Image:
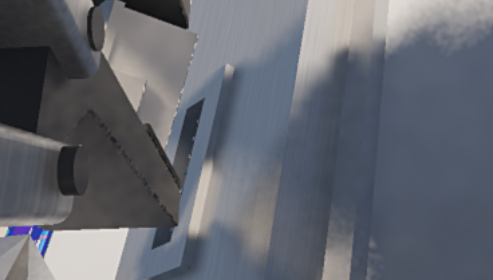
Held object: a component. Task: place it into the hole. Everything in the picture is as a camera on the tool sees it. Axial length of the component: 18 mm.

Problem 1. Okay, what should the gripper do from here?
Tilt the component's rear end 9° toward the top of the picture and 6° to the far side, pivoting on its leading end. Twist it 26° counterclockwise, as seen from its rear end. Move the component 9 mm toward the bottom of the picture and 10 mm to the far side. Then push it straight in.
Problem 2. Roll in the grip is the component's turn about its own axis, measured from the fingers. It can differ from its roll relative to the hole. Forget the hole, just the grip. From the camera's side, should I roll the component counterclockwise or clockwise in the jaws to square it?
counterclockwise
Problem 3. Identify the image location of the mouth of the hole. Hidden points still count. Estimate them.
(179, 170)
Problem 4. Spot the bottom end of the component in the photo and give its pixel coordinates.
(167, 115)
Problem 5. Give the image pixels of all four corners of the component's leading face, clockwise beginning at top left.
(183, 34), (199, 34), (151, 201), (136, 195)
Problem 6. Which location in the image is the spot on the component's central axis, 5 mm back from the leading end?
(144, 108)
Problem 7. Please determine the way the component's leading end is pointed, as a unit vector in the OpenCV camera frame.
[0.77, 0.29, 0.57]
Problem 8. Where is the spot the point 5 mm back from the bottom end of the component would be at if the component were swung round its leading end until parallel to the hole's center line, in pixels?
(145, 104)
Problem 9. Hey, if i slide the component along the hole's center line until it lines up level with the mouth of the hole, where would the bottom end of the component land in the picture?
(215, 139)
